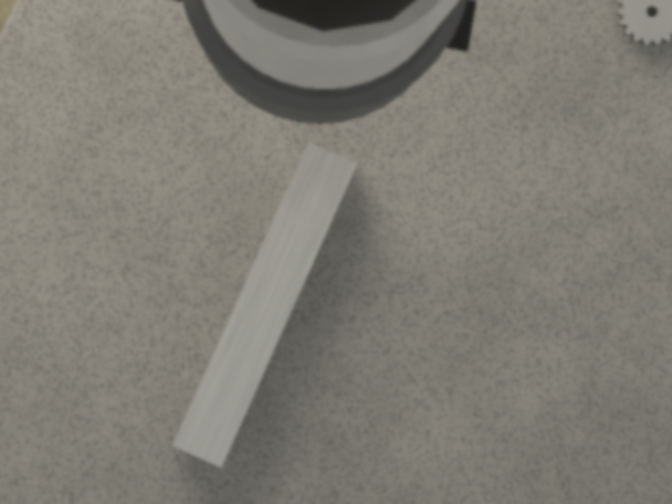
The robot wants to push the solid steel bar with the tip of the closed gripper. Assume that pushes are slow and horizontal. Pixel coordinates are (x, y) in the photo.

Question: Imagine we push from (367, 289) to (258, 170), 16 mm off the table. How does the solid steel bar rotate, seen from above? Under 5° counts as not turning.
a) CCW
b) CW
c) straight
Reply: a
